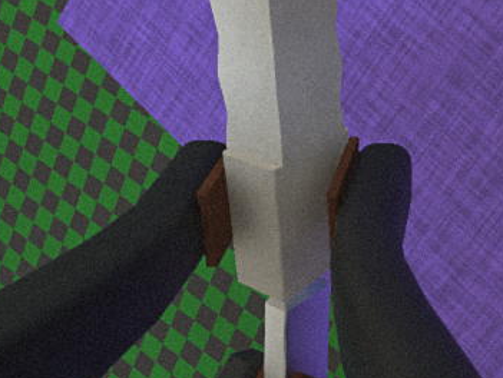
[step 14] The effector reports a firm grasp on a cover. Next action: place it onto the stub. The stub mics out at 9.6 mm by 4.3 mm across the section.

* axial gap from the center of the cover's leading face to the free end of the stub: 4.2 mm
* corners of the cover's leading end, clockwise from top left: (235, 282), (309, 232), (356, 250), (284, 305)
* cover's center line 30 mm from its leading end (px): (281, 72)
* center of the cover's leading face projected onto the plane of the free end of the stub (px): (297, 292)

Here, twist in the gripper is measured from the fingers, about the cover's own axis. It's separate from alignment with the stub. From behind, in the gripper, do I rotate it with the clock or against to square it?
against

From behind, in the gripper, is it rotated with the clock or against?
with

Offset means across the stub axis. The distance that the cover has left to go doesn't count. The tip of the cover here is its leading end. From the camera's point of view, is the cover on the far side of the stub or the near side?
The near side

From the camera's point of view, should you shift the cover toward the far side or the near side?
The far side

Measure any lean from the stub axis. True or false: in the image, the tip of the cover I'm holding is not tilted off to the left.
True

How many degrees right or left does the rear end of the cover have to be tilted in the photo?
4.9° right.
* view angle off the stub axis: 58.9°

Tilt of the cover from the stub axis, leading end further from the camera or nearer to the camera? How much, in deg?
further, 5.3°

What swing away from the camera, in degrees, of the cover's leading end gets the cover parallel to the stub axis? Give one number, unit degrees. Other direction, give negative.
-5.3
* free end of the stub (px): (298, 285)
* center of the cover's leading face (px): (298, 266)
